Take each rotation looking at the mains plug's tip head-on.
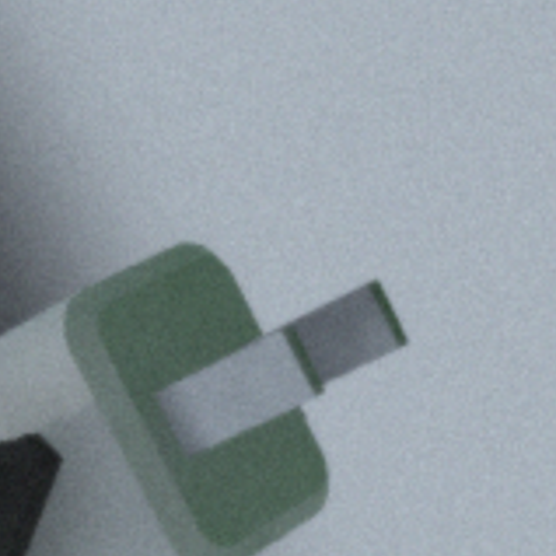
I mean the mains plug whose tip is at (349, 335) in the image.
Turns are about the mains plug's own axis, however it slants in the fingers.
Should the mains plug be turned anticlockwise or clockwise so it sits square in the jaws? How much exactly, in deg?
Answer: 12° clockwise
